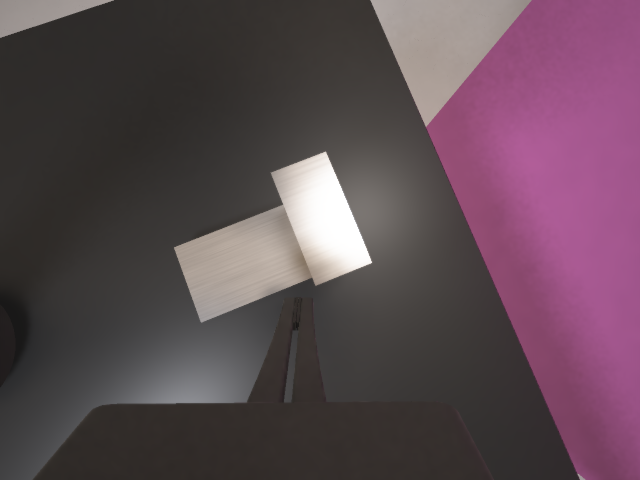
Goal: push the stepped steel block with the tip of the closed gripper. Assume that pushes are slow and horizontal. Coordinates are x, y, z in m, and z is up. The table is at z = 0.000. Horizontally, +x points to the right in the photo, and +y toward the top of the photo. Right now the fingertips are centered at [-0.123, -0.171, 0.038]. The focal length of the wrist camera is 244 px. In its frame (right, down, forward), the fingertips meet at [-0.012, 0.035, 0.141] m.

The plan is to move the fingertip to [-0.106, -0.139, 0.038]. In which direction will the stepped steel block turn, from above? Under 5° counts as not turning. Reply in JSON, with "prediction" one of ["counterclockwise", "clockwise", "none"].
{"prediction": "counterclockwise"}

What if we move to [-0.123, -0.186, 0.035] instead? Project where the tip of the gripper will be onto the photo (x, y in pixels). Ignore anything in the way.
[299, 326]

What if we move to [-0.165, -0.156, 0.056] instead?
[214, 275]

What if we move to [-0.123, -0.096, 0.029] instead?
[300, 179]

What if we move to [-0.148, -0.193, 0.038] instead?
[255, 338]

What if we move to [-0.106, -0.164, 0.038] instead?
[328, 288]
